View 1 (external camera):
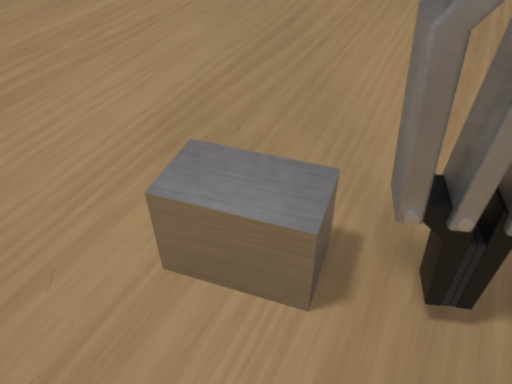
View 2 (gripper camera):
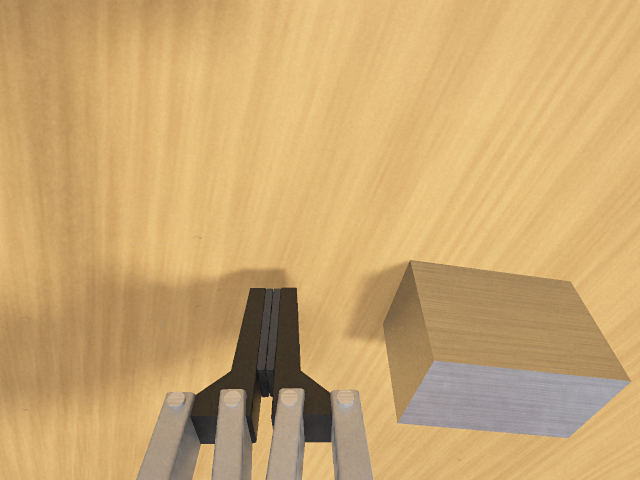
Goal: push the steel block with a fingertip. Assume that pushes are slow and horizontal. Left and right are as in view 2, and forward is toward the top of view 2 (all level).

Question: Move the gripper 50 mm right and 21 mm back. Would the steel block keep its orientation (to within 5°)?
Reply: No.

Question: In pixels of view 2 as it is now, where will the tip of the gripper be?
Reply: [406, 338]

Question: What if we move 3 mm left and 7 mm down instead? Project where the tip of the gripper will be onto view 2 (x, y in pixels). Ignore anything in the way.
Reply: [268, 288]

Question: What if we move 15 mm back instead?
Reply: [277, 329]
